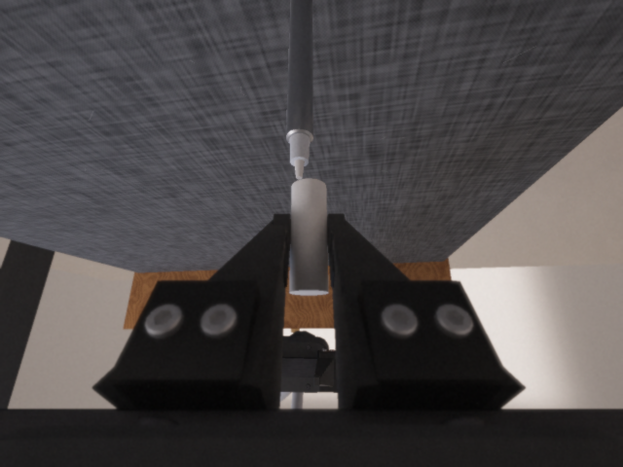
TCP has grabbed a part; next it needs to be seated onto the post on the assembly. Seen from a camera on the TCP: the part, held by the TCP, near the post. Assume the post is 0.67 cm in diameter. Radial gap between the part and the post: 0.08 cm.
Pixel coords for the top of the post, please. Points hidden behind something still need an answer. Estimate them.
(299, 177)
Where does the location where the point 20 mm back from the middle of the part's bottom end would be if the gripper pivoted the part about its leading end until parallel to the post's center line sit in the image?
(309, 246)
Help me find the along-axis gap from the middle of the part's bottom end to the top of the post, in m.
0.002
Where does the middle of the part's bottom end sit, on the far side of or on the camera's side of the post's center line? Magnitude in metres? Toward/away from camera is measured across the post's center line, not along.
0.001 m to the far side
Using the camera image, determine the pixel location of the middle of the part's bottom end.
(309, 186)
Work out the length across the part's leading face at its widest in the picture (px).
34
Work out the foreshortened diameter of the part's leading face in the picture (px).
16
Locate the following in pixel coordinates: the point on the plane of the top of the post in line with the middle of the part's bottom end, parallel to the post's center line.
(309, 180)
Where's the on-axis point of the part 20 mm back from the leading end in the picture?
(309, 246)
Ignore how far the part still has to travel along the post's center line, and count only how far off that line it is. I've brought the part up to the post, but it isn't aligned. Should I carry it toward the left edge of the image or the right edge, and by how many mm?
The left edge, 3 mm
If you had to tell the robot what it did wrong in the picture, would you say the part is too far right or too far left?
I'd say it's too far right.
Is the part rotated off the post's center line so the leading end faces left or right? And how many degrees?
0.0 degrees
